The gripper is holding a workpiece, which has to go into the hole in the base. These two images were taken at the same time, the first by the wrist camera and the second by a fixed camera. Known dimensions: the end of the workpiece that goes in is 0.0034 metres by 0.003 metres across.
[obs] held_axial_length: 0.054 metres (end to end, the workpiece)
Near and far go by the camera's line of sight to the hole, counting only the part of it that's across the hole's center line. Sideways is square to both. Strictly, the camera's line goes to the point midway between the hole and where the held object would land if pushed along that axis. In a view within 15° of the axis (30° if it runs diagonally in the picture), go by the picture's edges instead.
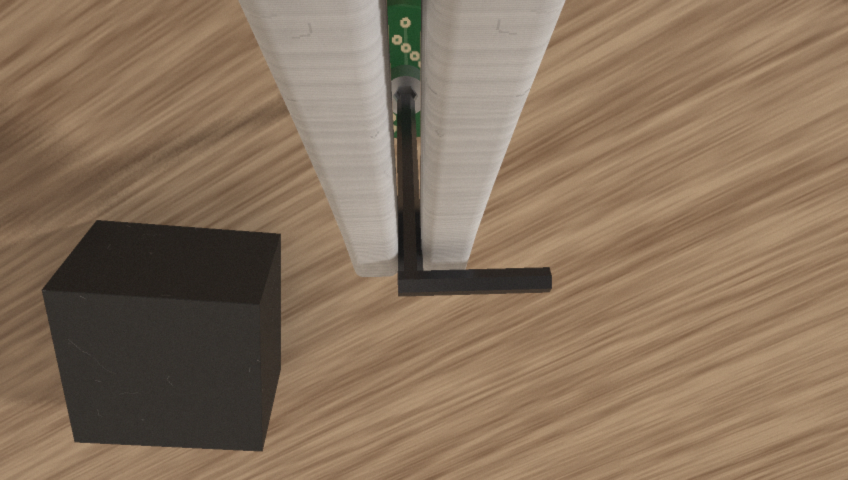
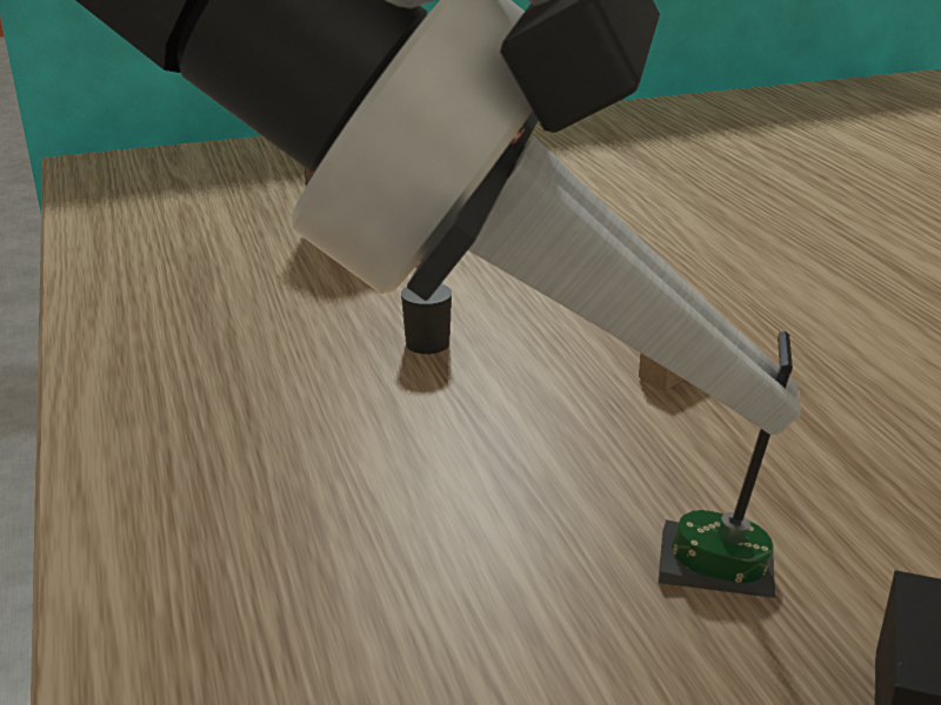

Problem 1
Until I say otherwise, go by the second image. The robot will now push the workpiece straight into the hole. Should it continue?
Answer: Yes. It's lined up and straight, so guide it straight in.
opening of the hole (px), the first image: (405, 96)
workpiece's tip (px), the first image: (405, 100)
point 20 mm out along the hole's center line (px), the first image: (406, 149)
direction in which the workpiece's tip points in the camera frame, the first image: [-0.03, -0.62, 0.78]
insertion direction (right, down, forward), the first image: [-0.03, -0.62, 0.78]
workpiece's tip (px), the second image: (737, 518)
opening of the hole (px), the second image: (735, 521)
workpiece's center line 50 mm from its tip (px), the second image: (783, 374)
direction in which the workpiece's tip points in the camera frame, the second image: [-0.13, 0.85, 0.50]
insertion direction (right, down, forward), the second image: [-0.13, 0.85, 0.50]
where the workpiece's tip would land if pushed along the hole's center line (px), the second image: (736, 521)
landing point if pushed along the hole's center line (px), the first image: (405, 97)
